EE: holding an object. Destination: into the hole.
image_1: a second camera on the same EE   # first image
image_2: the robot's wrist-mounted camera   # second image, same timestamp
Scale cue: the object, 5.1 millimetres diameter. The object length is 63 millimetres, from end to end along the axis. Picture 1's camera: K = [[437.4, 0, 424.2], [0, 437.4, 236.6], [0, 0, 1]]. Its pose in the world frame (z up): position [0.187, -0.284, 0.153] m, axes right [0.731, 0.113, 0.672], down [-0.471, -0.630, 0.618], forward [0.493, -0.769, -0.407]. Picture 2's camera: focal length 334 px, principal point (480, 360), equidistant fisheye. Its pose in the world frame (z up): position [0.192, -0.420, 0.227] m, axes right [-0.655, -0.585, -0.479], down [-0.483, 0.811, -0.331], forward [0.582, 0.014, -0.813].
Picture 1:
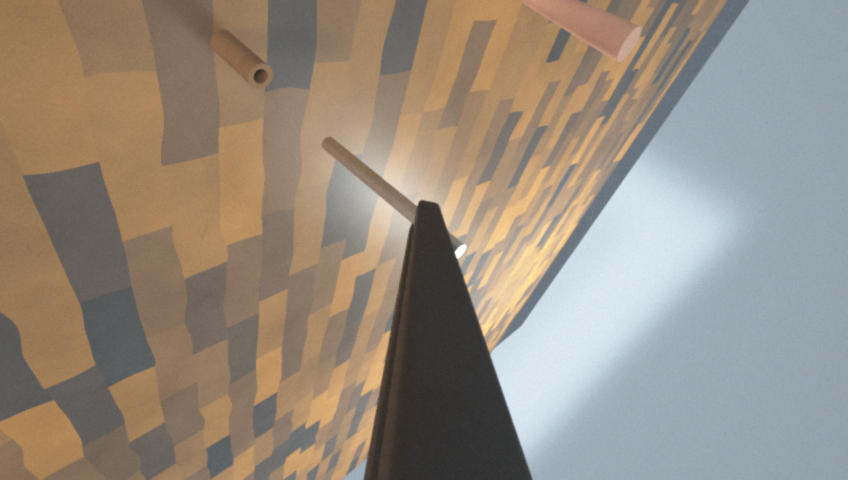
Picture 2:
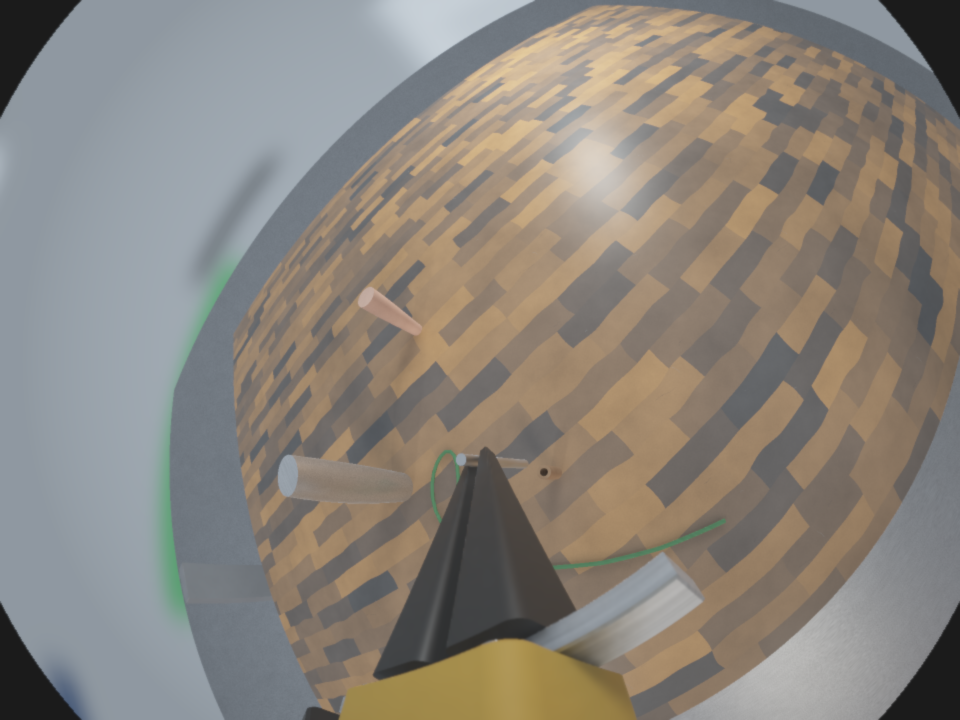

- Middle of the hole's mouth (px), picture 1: (260, 76)
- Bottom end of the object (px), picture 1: (327, 143)
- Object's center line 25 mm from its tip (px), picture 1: (373, 180)
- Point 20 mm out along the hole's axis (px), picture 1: (289, 102)
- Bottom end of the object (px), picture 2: (524, 464)
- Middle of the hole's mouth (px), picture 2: (543, 472)
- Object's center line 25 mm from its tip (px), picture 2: (504, 462)
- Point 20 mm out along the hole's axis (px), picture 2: (534, 471)
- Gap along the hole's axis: 42 mm
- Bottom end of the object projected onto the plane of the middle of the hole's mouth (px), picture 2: (546, 467)
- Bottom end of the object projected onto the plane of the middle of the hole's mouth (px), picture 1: (263, 84)

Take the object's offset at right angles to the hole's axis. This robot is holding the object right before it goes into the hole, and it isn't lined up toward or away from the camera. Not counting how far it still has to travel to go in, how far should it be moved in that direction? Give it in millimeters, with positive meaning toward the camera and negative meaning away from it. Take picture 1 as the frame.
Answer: +4 mm

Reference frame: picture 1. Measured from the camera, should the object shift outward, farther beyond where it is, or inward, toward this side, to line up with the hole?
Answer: Inward

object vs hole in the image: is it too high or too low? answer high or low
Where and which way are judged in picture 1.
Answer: low

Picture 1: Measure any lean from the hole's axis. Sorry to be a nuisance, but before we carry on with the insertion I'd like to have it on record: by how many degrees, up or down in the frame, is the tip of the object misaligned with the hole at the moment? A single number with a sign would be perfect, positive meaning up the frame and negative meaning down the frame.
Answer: -2°

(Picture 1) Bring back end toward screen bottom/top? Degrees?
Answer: Toward screen bottom, 2°

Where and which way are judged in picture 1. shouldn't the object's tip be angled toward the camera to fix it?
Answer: yes

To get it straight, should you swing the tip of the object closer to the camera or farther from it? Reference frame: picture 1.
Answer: closer
